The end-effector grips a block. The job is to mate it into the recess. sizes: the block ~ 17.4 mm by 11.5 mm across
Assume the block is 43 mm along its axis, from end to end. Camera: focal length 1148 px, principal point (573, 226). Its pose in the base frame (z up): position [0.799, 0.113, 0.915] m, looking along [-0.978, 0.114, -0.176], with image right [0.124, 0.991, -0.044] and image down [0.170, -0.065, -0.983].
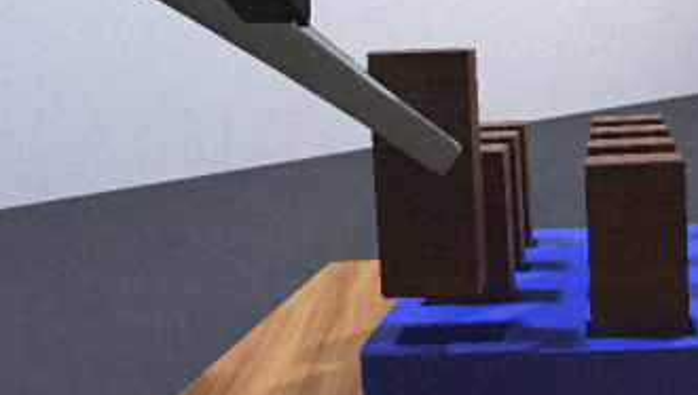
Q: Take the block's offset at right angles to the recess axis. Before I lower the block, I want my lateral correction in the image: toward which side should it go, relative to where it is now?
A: The right.
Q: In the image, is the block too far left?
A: Yes
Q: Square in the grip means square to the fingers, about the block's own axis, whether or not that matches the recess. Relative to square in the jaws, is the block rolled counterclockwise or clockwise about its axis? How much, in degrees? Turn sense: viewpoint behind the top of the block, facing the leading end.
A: clockwise, 10 degrees
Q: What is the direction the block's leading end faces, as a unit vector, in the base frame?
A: [0.00, -0.01, -1.00]
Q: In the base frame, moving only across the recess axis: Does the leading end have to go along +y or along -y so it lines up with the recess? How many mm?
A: +y, 2.8 mm
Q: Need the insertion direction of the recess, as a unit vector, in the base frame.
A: [0.00, 0.00, -1.00]
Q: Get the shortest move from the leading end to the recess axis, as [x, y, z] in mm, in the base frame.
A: [0.4, 2.8, 0.0]
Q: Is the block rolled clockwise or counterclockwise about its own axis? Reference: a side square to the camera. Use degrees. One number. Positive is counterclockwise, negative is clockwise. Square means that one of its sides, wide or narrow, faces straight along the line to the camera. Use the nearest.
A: -10
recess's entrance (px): (453, 332)
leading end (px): (435, 290)
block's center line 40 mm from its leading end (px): (423, 69)
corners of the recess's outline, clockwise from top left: (407, 324), (509, 321), (503, 341), (394, 344)
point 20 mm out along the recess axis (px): (446, 225)
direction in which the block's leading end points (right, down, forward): [0.03, 0.98, 0.18]
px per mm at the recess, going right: 5.5
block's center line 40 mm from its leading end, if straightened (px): (420, 69)
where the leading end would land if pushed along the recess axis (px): (438, 333)
